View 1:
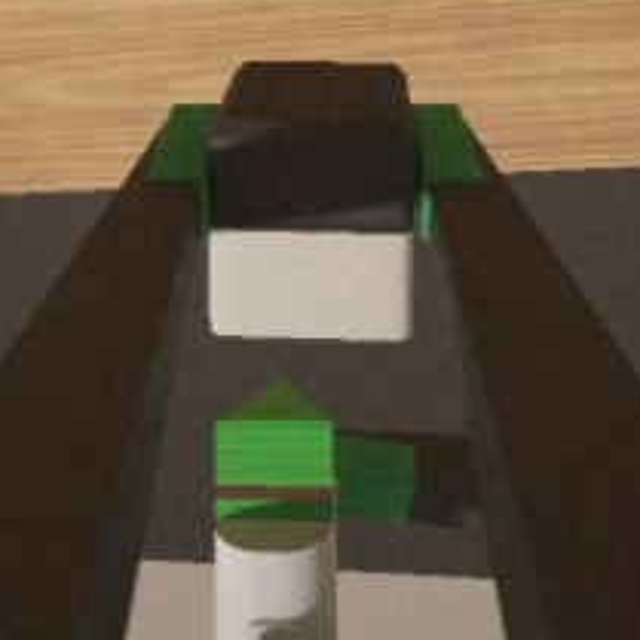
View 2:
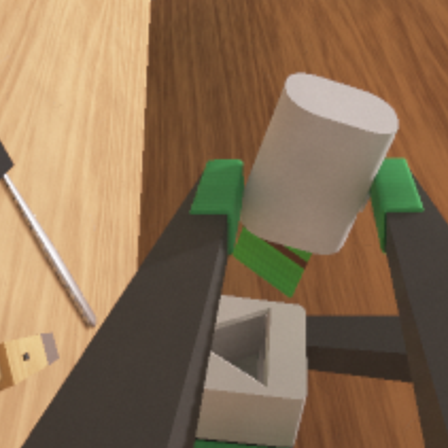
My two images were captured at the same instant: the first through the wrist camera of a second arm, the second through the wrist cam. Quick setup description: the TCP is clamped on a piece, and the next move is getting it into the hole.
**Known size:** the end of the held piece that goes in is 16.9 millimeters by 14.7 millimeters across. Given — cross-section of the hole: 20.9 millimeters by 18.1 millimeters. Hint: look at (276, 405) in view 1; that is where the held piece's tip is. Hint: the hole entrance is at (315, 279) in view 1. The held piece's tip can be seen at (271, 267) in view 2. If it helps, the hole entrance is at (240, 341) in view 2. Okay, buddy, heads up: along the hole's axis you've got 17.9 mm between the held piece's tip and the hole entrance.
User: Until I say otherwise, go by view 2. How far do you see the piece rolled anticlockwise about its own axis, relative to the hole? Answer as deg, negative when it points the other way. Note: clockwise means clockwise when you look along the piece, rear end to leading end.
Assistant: 0

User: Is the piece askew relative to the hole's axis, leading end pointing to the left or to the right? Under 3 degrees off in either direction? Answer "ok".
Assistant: Left

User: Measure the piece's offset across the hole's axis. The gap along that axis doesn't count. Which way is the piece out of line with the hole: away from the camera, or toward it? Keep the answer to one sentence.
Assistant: It is out of line away from the camera.

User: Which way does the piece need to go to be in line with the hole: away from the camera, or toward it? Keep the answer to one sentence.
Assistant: It needs to go toward the camera.

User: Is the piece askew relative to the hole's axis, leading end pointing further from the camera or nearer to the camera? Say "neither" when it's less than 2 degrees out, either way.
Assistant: neither

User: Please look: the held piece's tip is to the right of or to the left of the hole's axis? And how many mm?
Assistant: 3.7 mm right

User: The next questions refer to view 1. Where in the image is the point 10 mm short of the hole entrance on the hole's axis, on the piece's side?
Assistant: (315, 341)

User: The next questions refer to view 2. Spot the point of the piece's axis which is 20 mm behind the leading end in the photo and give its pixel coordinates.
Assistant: (300, 200)

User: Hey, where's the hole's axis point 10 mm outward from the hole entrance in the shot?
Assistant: (246, 308)

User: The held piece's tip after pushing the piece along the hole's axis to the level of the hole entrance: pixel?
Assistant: (259, 325)

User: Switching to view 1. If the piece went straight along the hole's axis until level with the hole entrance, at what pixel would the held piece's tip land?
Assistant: (276, 293)
